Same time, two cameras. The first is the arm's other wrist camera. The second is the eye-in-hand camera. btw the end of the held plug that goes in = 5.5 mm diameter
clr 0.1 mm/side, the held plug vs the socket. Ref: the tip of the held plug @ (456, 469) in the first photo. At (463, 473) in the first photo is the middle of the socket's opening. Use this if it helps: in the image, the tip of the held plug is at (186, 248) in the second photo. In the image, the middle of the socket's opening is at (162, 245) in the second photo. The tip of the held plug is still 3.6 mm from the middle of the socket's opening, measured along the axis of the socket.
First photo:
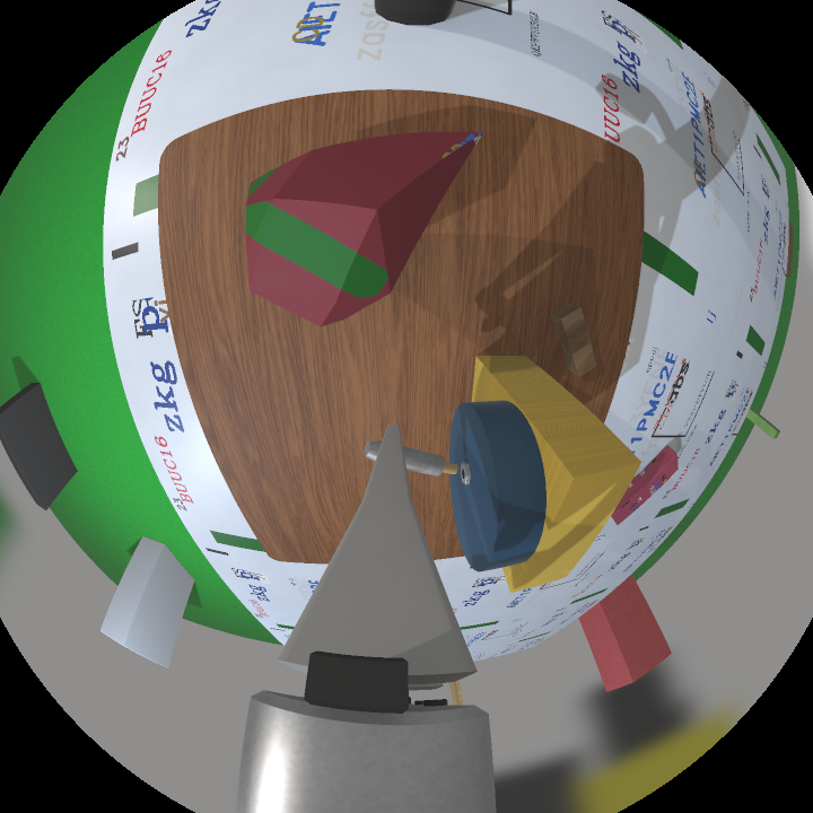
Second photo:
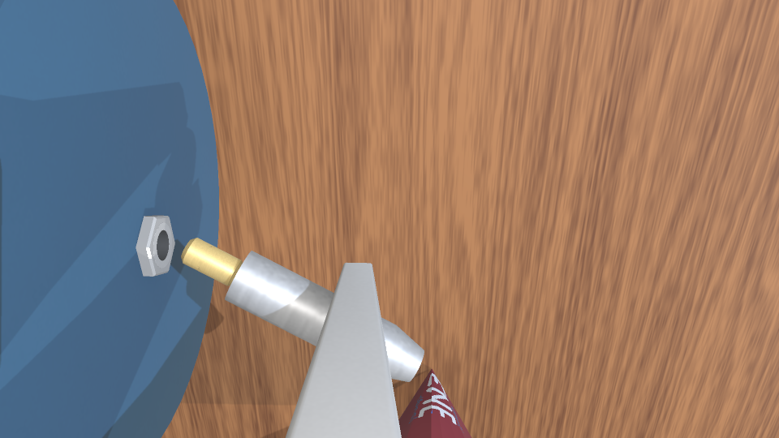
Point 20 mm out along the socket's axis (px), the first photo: (425, 476)
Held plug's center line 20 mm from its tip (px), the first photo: (423, 462)
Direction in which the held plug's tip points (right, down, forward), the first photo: [0.88, 0.28, 0.38]
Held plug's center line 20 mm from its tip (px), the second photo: (280, 296)
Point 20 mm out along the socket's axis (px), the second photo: (268, 248)
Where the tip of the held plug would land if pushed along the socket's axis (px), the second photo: (167, 247)
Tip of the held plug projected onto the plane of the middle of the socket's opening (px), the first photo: (462, 468)

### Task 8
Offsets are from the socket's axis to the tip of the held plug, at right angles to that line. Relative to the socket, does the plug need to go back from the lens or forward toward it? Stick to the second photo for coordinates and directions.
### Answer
Forward toward the lens, 2 mm.

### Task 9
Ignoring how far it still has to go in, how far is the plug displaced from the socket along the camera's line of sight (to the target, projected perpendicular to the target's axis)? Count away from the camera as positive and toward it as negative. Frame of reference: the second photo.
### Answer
+2 mm

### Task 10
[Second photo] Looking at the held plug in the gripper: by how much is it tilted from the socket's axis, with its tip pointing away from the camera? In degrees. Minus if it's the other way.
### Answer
-10.2

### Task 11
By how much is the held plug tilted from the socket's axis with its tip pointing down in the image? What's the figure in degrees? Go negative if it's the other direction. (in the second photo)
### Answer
-25.8

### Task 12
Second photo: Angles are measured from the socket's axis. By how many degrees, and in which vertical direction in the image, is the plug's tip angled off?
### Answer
25.8° up

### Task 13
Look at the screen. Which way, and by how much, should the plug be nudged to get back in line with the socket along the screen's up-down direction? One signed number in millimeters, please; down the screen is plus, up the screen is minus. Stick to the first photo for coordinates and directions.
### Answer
+2 mm

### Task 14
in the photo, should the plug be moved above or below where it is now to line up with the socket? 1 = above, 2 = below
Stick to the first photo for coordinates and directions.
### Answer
2
